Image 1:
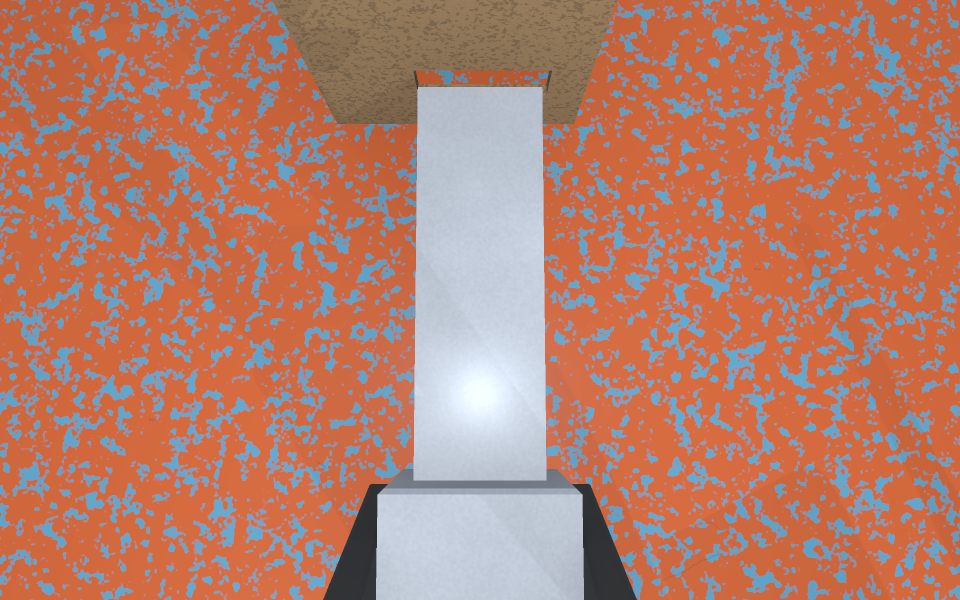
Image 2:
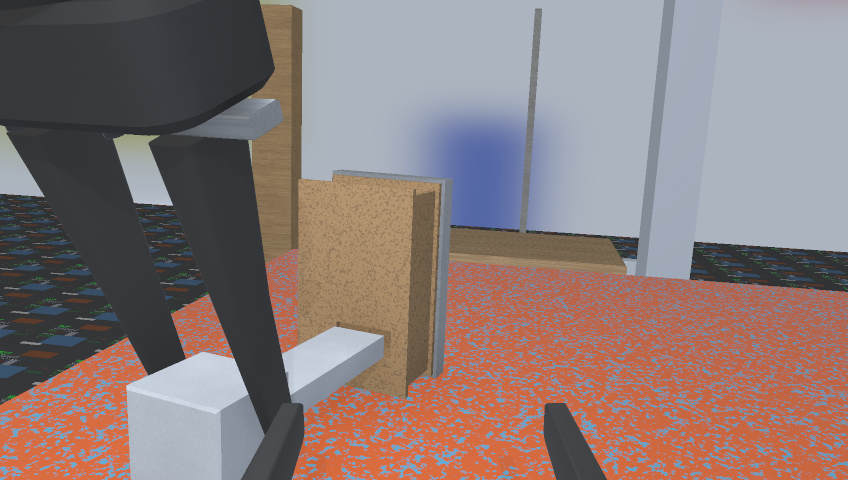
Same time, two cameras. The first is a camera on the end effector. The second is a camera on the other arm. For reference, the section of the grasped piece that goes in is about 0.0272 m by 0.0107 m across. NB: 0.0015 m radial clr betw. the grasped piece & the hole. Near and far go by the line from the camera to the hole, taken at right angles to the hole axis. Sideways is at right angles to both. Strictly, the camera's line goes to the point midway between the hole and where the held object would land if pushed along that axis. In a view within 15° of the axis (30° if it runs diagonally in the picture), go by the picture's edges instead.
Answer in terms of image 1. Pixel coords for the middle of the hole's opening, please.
(482,83)
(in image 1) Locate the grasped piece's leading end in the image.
(480,96)
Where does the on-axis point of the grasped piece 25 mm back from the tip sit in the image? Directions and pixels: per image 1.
(480,205)
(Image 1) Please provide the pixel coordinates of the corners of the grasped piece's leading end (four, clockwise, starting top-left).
(417,87), (542,87), (538,105), (421,105)
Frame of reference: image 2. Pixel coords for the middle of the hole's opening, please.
(362,339)
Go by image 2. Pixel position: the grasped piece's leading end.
(358,341)
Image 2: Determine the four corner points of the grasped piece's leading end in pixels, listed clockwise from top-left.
(334,326), (384,335), (383,357), (334,347)
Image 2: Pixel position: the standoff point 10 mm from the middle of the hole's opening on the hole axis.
(352,345)
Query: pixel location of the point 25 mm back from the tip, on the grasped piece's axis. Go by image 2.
(331,358)
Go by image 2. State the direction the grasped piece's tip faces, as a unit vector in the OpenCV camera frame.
[0.40, -0.16, 0.90]
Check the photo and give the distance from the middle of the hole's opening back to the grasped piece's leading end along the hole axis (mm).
3 mm
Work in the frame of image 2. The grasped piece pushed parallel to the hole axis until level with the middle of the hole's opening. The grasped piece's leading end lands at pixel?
(361,339)
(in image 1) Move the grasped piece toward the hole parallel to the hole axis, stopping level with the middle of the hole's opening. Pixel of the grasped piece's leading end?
(480,83)
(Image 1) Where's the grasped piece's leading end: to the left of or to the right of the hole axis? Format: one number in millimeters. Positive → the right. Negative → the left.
-1
